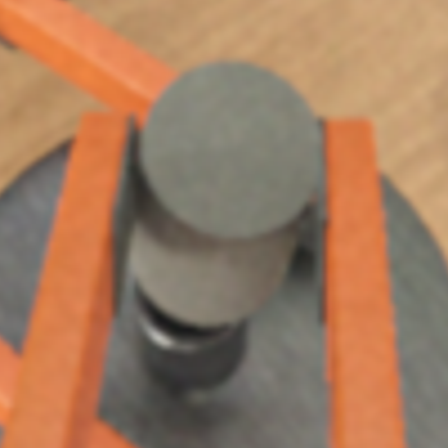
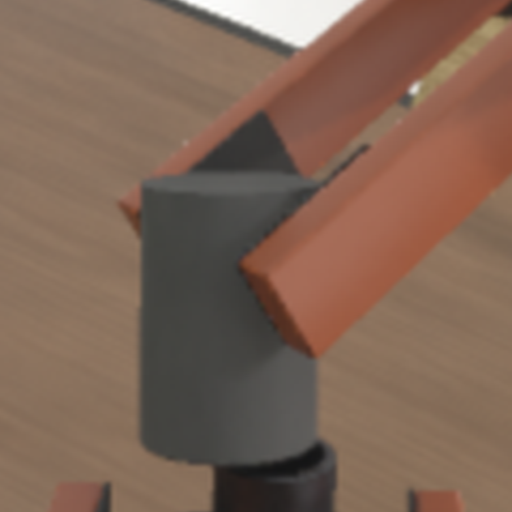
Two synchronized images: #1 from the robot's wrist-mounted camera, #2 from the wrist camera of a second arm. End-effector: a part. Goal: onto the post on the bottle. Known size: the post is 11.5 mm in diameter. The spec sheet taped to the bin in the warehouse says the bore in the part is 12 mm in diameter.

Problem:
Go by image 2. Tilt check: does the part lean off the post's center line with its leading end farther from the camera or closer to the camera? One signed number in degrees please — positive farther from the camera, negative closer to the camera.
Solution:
-7

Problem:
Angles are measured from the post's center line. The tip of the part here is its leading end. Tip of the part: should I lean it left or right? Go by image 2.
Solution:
Left.
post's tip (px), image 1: (190, 288)
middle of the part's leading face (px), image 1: (208, 241)
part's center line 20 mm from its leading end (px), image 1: (228, 162)
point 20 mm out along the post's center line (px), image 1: (182, 204)
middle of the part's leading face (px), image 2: (228, 439)
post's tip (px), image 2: (275, 452)
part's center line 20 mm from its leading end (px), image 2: (229, 222)
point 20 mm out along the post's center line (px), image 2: (284, 242)
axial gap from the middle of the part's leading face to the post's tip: 1.5 mm
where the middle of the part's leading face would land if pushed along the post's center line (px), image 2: (228, 455)
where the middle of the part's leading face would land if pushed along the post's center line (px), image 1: (209, 247)
